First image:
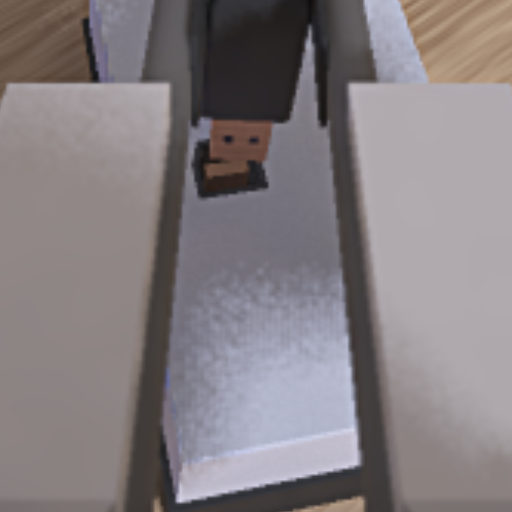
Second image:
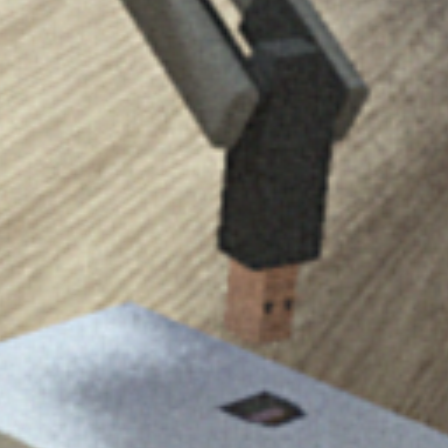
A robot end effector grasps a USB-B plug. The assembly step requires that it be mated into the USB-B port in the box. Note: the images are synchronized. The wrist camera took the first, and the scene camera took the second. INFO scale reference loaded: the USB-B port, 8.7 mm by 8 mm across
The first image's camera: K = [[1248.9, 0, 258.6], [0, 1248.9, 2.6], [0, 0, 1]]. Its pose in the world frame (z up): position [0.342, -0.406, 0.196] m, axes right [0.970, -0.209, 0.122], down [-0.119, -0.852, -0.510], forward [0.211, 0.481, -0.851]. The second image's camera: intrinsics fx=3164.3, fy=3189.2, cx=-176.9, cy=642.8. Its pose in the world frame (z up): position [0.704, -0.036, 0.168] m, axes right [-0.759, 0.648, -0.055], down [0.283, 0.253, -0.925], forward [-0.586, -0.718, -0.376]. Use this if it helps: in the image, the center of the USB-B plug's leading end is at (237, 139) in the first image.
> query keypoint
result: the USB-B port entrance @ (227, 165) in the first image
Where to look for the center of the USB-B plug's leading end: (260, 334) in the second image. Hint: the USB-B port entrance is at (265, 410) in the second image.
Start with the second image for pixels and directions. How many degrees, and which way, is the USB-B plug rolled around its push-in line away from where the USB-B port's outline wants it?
13° clockwise.

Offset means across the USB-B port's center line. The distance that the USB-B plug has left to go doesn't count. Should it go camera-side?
Yes.

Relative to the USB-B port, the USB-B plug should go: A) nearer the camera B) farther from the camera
A

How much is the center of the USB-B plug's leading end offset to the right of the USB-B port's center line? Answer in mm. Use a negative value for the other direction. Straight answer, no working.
-1.9

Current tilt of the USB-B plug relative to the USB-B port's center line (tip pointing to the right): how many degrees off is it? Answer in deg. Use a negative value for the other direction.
0
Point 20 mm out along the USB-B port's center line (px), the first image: (238, 91)
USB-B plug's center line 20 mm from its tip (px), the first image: (250, 57)
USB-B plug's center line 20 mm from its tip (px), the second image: (273, 202)
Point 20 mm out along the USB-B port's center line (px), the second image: (279, 281)
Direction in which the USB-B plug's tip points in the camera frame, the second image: [-0.03, 0.88, 0.47]
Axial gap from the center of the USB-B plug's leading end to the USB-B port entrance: 11.2 mm
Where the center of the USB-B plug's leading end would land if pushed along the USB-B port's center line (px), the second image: (253, 405)
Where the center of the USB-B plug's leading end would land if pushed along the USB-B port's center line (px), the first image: (231, 178)

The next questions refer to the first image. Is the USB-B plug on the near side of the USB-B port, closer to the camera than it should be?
Yes
